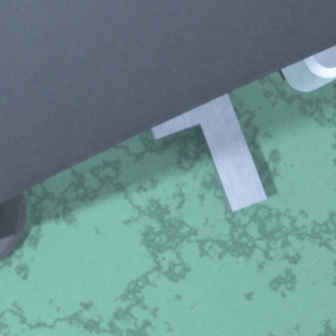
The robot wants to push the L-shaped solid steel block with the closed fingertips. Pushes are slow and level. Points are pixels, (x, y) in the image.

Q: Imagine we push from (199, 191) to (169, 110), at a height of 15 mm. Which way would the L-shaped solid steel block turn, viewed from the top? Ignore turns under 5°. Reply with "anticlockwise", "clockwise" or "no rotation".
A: clockwise
